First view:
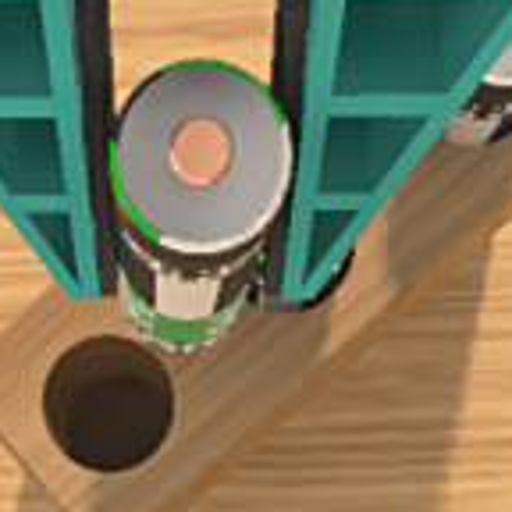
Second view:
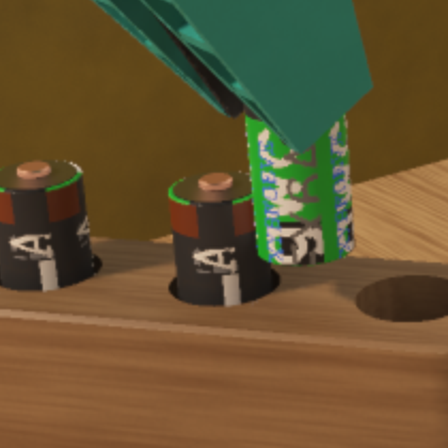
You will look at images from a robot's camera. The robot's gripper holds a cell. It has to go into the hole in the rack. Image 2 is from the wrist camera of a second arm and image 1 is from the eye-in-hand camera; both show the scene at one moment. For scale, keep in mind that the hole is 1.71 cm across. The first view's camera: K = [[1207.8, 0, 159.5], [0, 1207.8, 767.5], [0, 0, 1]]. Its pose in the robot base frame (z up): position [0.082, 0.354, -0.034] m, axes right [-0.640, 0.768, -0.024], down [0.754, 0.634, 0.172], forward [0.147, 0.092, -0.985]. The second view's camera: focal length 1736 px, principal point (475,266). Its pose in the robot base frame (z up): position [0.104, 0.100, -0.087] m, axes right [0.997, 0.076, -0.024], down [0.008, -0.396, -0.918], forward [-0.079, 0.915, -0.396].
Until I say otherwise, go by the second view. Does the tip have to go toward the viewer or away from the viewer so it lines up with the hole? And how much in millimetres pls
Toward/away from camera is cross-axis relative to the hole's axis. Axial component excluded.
1.9 mm toward

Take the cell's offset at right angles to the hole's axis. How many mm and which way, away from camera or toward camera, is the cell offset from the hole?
1.9 mm away from the camera.

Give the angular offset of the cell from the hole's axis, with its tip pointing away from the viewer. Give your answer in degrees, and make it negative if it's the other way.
-1.9

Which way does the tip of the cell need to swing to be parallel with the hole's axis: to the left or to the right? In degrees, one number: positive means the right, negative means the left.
-0.9
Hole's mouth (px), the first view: (108,404)
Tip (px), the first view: (181,291)
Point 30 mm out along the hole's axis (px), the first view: (88,368)
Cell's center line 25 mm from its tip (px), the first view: (189,237)
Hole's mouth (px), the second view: (412,298)
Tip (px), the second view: (306,250)
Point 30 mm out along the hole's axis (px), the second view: (403,105)
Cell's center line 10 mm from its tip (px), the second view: (301,185)
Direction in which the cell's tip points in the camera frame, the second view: [0.04, 0.93, 0.37]
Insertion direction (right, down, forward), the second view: [0.02, 0.92, 0.40]
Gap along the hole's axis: 7.8 mm
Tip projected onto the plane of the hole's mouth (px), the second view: (310,298)
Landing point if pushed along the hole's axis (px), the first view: (182,304)

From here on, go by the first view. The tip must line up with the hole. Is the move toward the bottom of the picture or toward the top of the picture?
Down
